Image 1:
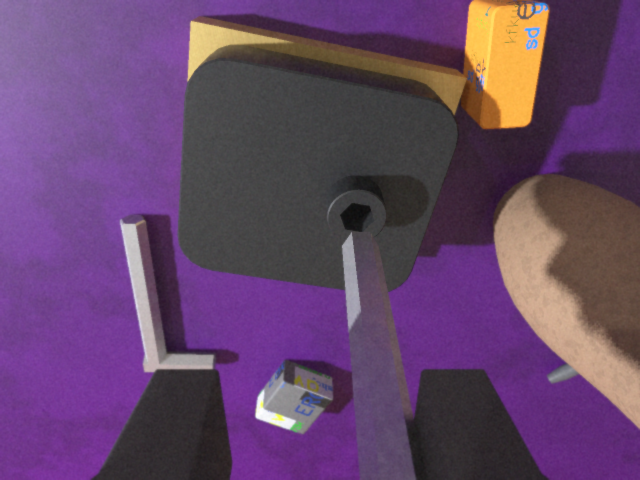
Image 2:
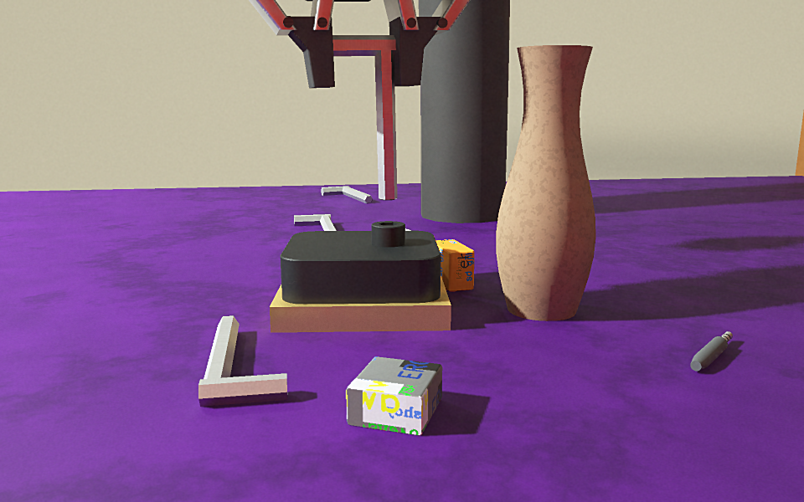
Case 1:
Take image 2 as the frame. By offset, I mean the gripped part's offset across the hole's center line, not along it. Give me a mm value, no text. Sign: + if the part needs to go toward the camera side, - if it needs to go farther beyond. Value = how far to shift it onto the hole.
-1.1
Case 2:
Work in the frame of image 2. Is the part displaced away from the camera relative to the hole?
No
